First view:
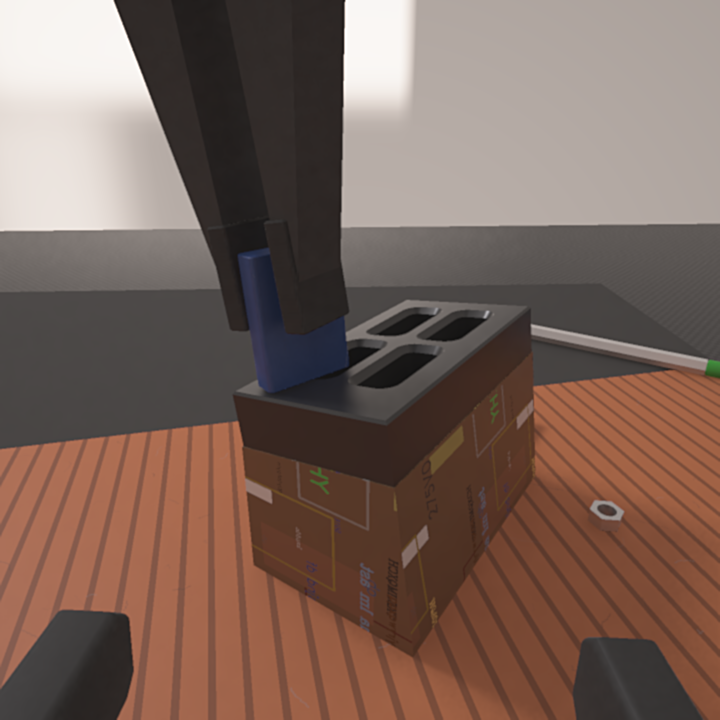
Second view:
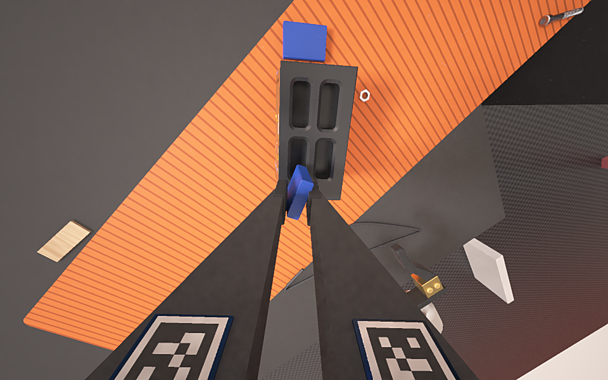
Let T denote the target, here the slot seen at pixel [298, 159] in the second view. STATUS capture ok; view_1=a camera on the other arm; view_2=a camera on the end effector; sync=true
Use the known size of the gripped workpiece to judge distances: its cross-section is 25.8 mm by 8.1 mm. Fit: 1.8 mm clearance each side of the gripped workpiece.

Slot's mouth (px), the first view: (342, 357)
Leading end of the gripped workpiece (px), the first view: (305, 375)
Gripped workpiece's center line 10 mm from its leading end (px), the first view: (300, 341)
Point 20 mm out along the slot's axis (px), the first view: (334, 291)
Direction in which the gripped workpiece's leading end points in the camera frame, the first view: [0.08, 0.93, 0.36]
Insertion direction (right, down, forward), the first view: [0.12, 0.94, 0.33]
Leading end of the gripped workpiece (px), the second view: (295, 181)
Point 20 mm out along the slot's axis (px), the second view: (299, 166)
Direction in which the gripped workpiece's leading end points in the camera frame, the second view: [-0.10, -0.36, 0.93]
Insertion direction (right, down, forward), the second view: [-0.06, -0.36, 0.93]
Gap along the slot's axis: 0.5 mm
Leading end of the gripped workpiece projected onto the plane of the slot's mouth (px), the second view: (295, 181)
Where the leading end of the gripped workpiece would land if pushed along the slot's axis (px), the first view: (305, 377)
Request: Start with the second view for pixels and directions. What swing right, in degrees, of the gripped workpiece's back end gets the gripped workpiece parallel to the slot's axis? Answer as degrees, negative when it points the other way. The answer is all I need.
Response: -3
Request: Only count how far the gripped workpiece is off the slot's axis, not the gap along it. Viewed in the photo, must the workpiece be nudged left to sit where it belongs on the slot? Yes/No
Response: No
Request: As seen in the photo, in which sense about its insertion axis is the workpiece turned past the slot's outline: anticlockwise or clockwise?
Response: clockwise
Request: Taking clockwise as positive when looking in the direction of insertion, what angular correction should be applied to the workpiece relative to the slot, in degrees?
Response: -19°
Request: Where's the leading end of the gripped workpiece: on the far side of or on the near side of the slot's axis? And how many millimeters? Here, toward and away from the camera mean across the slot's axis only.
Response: 16.1 mm to the far side
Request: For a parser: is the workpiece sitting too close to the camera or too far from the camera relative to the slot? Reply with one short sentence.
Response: It is too far from the camera.
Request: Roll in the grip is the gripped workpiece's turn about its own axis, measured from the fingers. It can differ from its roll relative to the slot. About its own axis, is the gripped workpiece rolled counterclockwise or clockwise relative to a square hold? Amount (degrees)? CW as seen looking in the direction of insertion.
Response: 19 deg clockwise
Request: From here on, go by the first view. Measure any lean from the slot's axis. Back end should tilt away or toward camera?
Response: away
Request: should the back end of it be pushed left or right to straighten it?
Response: left
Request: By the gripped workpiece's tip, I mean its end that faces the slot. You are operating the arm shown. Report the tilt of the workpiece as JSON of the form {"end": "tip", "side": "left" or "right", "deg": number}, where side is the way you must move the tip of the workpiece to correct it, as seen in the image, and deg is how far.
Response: {"end": "tip", "side": "right", "deg": 2}
